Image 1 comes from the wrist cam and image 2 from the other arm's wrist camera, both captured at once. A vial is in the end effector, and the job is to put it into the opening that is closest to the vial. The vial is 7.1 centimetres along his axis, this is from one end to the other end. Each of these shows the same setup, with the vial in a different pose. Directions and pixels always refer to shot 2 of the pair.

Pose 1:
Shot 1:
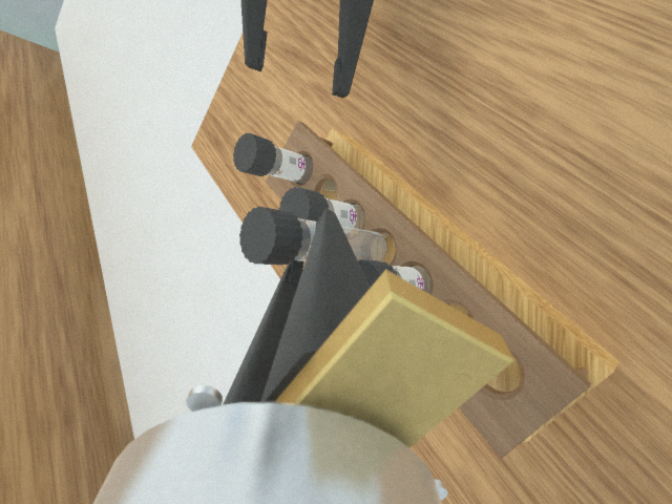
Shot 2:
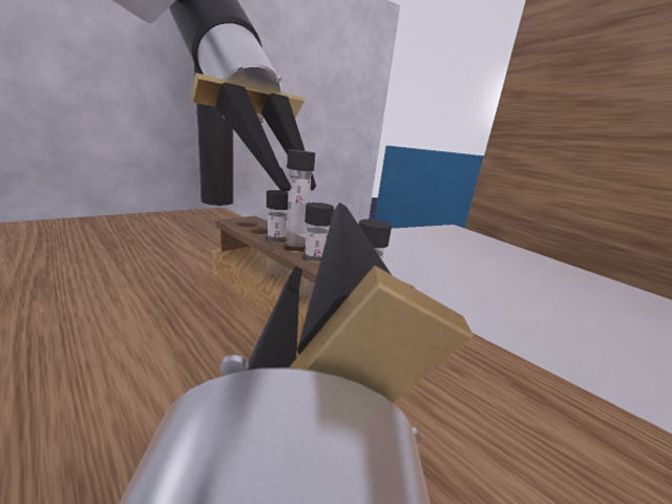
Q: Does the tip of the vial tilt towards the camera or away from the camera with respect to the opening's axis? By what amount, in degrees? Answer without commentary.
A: 0 degrees

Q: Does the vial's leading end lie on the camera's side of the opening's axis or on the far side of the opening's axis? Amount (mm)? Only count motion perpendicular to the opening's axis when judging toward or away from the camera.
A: Camera's side, 1 mm

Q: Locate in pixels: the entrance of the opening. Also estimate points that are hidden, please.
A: [295, 247]

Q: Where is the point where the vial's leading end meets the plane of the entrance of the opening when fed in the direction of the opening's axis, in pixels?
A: [295, 247]

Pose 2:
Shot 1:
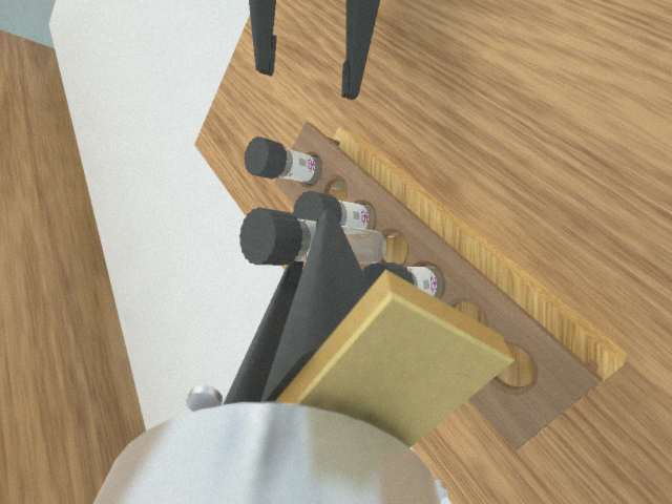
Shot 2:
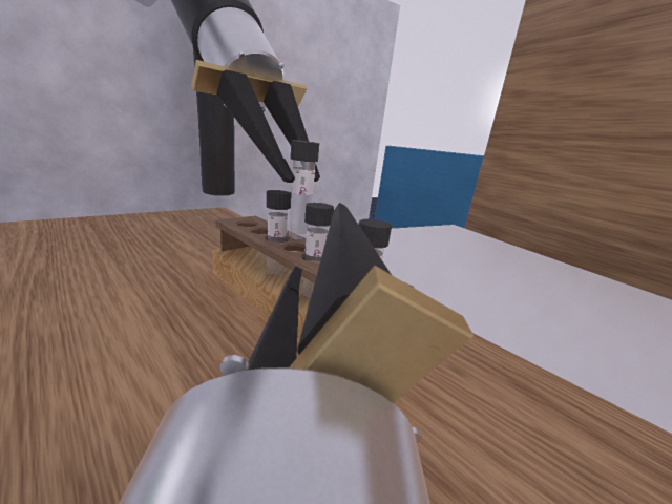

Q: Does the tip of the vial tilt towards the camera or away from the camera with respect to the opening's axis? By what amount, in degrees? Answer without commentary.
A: Away, 2 degrees

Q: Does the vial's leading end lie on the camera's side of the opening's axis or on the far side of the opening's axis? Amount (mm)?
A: Camera's side, 2 mm

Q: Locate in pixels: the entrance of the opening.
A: [295, 247]

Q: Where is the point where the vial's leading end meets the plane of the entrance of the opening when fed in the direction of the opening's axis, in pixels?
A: [298, 248]

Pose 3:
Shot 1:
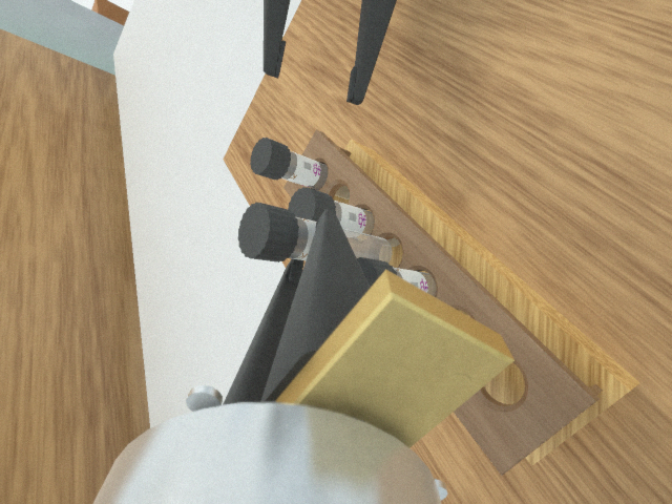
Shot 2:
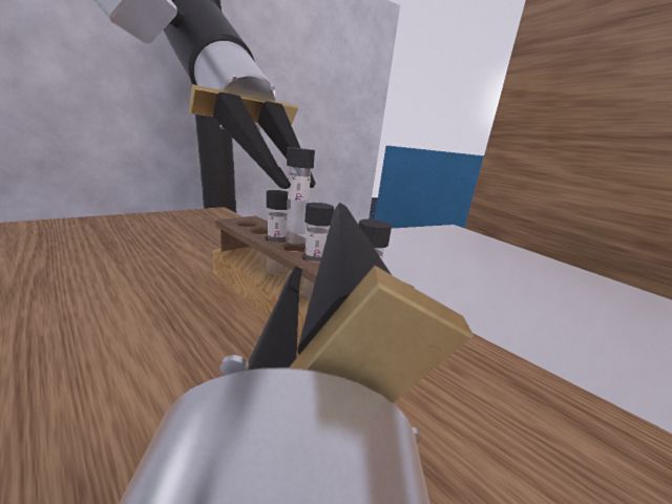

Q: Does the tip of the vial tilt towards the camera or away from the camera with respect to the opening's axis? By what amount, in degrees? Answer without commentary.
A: 0 degrees

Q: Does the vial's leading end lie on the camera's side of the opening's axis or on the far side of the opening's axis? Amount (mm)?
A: Far side, 1 mm

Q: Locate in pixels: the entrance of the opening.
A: [295, 247]

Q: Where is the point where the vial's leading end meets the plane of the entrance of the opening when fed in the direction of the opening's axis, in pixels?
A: [295, 246]

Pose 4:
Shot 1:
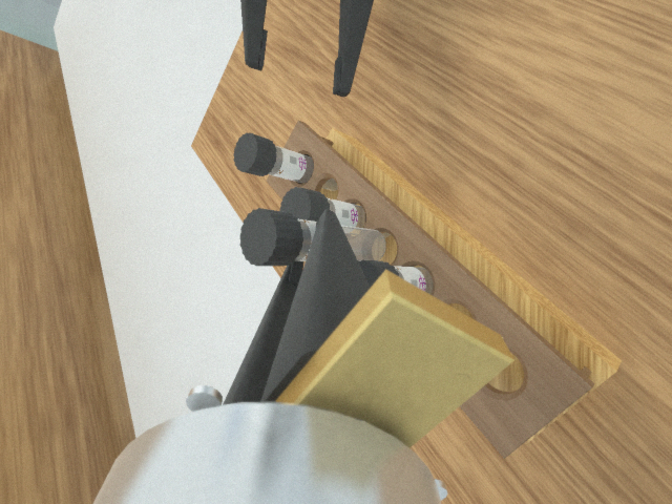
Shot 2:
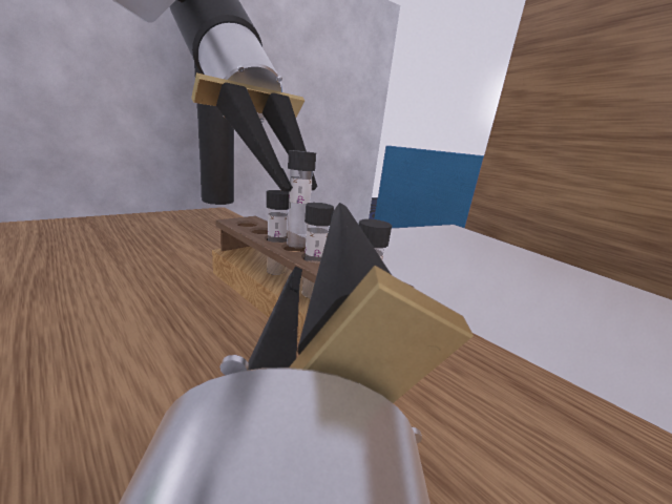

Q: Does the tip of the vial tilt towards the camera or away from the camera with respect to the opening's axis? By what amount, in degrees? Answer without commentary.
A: Towards, 1 degree

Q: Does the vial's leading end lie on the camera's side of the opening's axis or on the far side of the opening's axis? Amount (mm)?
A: Camera's side, 2 mm

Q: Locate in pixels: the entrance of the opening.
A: [295, 247]

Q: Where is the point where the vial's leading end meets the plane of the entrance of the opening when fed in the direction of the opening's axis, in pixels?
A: [297, 248]
